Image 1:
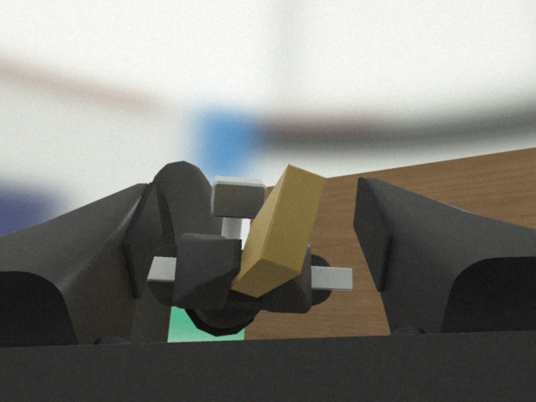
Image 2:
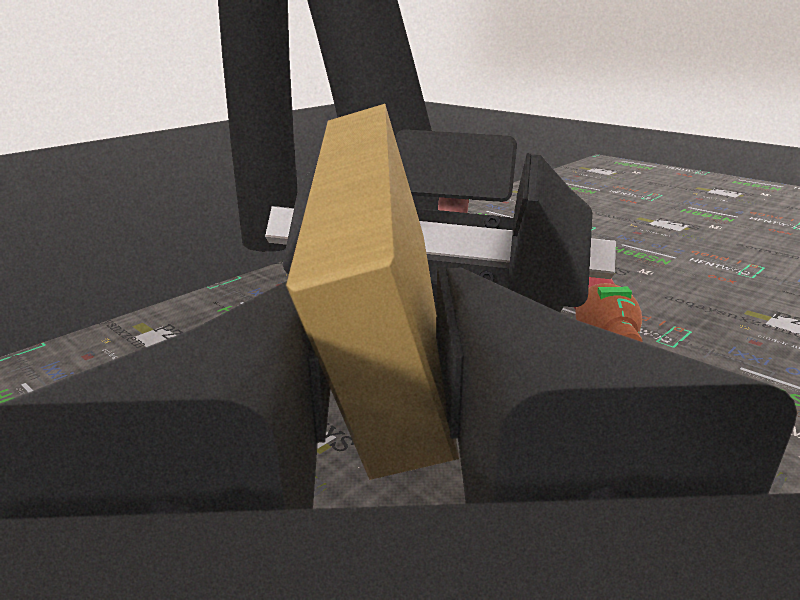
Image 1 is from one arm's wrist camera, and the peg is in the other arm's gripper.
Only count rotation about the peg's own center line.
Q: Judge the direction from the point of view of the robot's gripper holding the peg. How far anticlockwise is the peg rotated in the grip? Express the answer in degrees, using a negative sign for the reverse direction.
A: 15
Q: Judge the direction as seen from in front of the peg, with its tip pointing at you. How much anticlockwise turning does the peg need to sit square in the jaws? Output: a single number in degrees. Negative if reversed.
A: 15
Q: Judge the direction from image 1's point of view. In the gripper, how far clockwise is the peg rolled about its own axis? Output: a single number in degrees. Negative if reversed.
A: 15
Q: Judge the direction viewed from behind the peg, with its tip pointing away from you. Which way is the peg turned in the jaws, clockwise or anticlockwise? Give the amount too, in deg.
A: 15 degrees anticlockwise
